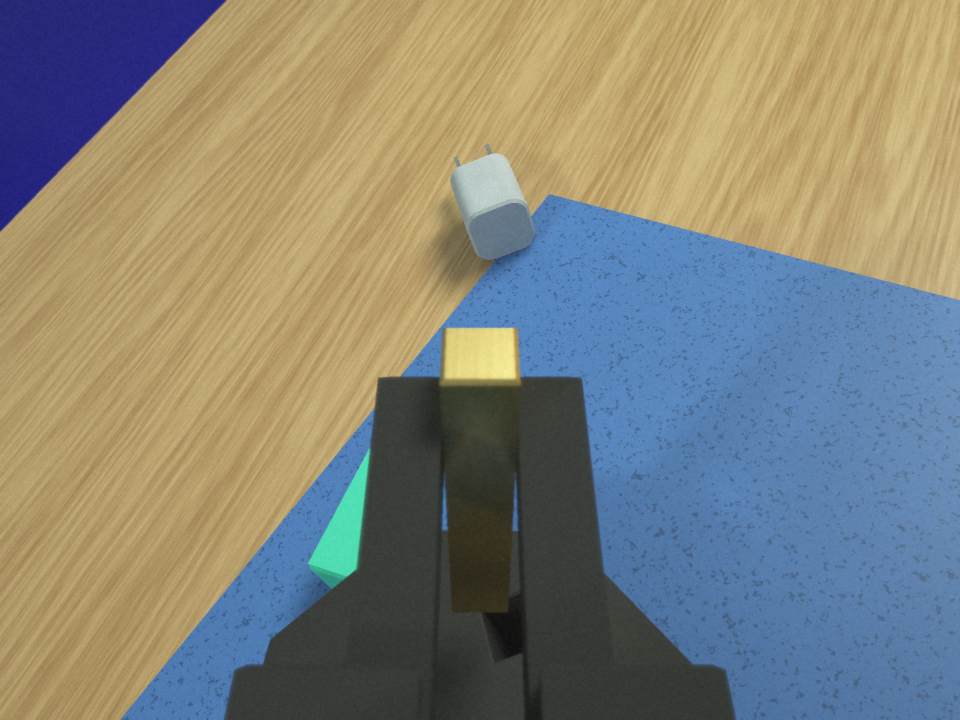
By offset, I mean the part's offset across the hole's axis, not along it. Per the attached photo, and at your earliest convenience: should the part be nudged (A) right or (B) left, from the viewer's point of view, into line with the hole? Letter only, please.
A

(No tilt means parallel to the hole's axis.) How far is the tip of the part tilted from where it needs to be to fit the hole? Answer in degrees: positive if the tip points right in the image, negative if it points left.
-16°

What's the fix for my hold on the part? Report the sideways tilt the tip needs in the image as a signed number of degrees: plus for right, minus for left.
16°

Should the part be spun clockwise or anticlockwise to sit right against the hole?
anticlockwise

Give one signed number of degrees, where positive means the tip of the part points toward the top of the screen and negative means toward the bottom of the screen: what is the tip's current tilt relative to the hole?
-4

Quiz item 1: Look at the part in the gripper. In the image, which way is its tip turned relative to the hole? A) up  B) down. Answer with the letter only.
B

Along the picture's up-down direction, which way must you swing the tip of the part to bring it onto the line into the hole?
Upward

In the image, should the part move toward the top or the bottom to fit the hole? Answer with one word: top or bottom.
bottom
